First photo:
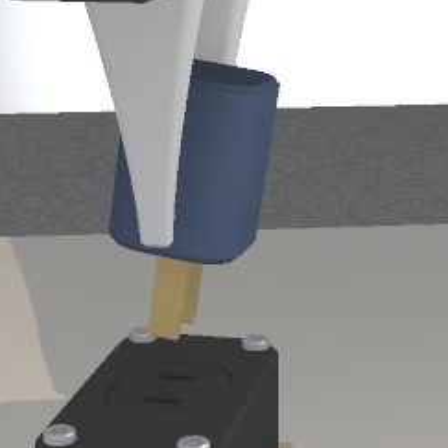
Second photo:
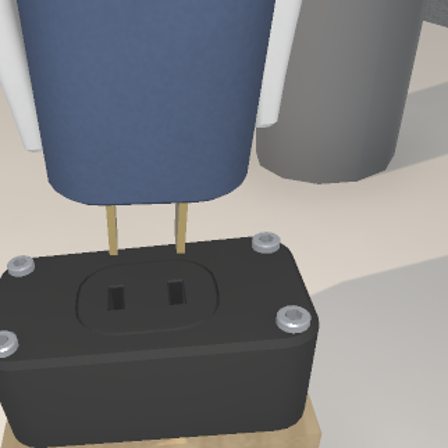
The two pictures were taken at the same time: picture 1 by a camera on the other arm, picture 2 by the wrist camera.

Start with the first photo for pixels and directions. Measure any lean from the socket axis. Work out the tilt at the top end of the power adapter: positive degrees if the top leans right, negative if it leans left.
+9°
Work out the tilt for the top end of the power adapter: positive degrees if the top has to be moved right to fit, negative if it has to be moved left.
-9°
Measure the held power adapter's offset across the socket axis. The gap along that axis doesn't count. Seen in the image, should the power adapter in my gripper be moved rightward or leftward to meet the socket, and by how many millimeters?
Leftward, 1 mm
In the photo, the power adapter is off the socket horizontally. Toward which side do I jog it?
The left side
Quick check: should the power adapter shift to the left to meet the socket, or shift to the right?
It should shift to the left.
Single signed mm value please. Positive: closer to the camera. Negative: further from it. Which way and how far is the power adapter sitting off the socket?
-1
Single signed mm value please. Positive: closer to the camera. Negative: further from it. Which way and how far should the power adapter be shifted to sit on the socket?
1
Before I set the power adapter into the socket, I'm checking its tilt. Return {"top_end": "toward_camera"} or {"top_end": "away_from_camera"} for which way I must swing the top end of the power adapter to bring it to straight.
{"top_end": "toward_camera"}
